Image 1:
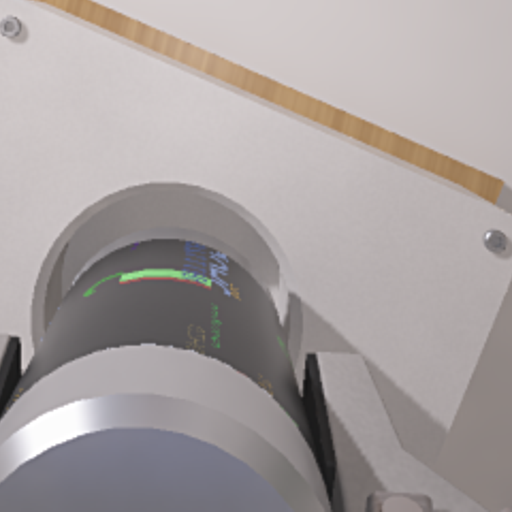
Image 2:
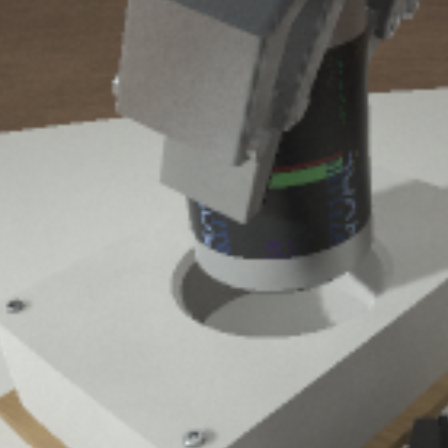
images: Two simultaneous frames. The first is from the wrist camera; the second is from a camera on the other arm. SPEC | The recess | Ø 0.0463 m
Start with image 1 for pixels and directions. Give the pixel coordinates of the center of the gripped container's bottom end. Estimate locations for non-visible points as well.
(169, 336)
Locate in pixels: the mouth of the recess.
(166, 319)
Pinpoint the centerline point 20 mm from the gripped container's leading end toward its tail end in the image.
(162, 393)
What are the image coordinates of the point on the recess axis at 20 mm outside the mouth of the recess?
(160, 370)
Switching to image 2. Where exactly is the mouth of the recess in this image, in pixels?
(281, 270)
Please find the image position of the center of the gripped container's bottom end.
(284, 248)
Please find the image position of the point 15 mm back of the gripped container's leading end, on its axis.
(278, 187)
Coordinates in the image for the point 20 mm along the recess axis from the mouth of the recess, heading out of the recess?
(273, 190)
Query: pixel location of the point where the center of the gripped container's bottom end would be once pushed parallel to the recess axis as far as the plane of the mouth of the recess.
(286, 268)
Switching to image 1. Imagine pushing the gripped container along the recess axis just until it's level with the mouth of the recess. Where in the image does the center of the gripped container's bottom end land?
(170, 324)
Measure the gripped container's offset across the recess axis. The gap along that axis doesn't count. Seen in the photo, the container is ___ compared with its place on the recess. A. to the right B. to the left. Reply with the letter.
A
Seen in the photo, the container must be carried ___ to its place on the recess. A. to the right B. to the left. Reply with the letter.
B
